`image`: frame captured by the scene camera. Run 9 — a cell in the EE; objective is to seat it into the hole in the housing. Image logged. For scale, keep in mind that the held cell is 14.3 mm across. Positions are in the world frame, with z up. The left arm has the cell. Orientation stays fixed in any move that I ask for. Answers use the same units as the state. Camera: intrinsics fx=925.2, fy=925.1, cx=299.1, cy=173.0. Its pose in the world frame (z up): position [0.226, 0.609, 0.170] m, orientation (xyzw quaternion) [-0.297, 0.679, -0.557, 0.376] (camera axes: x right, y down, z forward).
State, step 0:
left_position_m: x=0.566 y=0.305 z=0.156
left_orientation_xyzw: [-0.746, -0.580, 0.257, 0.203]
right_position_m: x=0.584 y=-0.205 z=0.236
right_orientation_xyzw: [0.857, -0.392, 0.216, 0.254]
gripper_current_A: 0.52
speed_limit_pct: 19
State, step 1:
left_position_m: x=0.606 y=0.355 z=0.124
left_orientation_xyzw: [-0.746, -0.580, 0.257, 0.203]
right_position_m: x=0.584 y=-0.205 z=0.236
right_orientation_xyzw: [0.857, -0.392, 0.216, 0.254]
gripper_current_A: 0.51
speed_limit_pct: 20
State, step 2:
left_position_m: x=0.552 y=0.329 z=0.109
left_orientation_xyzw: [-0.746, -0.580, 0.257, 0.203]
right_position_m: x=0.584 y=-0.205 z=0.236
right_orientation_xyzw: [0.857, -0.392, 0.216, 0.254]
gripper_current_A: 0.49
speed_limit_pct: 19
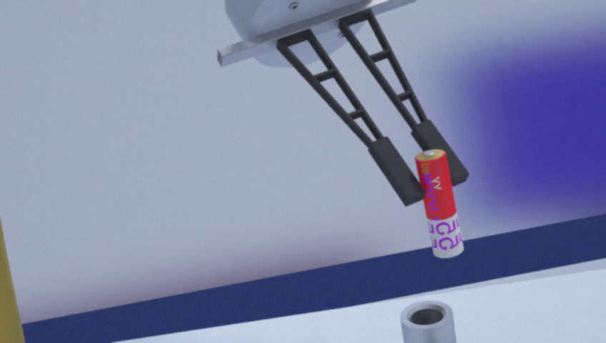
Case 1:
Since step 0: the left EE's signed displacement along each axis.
x=-0.014 y=0.024 z=-0.047
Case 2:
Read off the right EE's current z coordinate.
0.236
